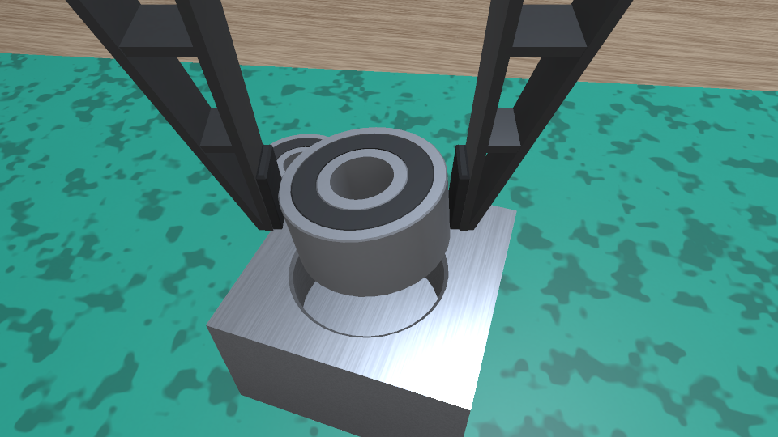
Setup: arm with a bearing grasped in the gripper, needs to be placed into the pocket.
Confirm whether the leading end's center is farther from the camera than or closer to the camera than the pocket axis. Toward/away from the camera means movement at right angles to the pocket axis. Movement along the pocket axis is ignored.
Farther
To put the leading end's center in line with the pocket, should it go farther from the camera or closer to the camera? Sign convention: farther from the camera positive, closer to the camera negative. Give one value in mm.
-2.7
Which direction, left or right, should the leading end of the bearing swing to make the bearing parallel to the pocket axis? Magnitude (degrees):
Left, 6 degrees
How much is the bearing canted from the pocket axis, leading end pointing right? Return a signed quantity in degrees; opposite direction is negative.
6
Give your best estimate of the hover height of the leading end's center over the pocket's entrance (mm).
8.0 mm
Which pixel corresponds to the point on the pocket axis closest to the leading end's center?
[367, 243]
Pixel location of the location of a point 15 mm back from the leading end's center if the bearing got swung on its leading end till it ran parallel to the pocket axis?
[371, 181]
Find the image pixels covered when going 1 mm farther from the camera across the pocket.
3.5
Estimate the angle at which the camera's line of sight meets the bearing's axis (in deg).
43 degrees
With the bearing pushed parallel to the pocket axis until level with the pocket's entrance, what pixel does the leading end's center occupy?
[374, 257]
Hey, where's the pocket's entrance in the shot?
[368, 267]
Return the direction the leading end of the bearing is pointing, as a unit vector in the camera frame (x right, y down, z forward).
[0.12, 0.69, 0.71]
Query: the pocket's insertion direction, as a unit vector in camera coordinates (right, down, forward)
[0.01, 0.69, 0.72]
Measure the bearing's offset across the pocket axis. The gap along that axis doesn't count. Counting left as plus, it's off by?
-1.5 mm
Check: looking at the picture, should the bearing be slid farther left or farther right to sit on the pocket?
Farther left
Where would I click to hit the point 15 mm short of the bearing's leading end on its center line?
[362, 181]
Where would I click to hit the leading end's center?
[373, 233]
